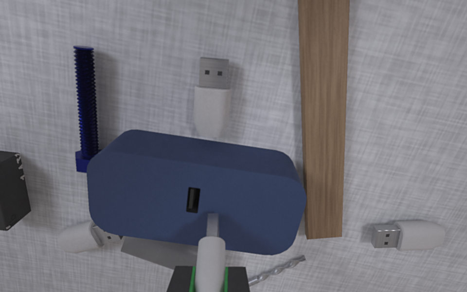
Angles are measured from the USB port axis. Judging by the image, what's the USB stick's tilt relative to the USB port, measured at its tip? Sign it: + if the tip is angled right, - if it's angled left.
-5°

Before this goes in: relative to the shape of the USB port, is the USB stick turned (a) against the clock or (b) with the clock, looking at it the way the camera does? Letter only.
a

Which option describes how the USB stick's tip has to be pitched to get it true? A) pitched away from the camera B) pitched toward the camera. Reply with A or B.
A

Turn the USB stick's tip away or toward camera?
away

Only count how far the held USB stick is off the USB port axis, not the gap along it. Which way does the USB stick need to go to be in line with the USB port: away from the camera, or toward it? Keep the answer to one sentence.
It needs to go toward the camera.

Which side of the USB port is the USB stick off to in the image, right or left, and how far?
Right, 10.3 mm
